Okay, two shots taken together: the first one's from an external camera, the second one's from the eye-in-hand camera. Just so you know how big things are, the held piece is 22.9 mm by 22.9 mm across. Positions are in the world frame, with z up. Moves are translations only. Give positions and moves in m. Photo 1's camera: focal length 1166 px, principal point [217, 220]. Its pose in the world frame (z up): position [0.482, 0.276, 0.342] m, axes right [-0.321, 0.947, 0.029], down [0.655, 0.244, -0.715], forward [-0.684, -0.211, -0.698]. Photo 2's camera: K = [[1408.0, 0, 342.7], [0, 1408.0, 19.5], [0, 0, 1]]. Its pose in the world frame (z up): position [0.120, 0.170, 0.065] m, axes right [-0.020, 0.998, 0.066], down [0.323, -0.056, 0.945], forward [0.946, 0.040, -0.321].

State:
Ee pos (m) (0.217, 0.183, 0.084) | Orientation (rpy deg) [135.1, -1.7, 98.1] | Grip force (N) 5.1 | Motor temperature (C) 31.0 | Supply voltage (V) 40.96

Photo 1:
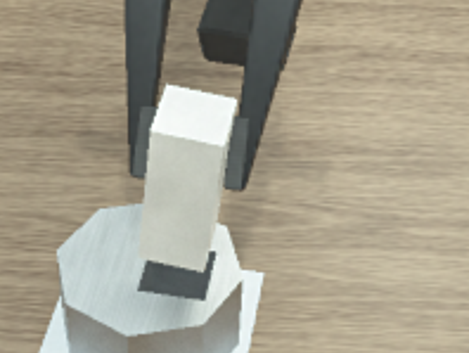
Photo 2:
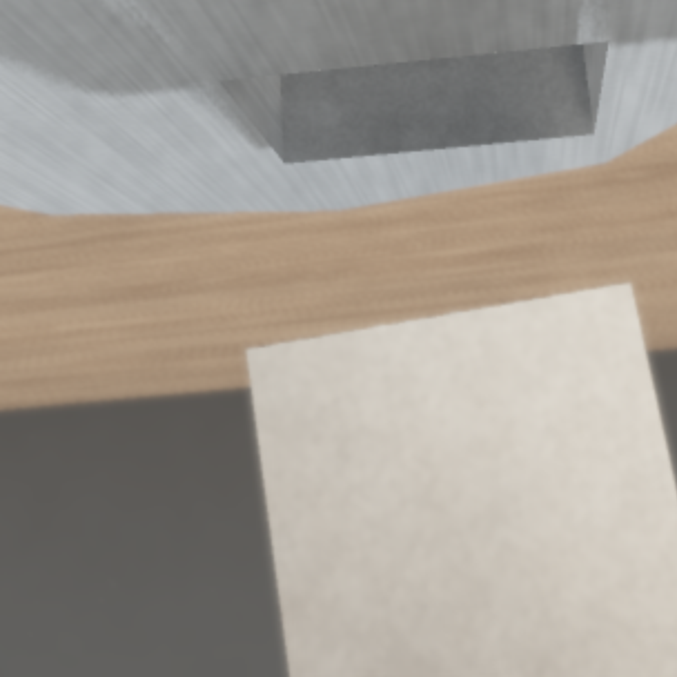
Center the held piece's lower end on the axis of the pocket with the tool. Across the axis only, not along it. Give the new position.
(0.217, 0.183, 0.084)
